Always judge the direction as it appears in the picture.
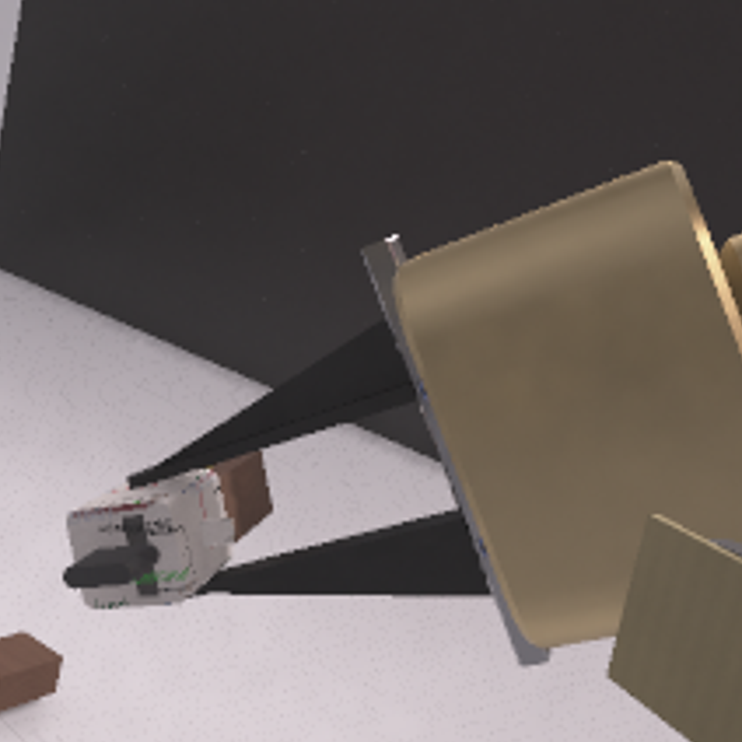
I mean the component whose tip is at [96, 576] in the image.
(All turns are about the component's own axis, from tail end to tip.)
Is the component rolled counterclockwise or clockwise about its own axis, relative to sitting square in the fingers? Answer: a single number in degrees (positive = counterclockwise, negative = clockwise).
-9.2
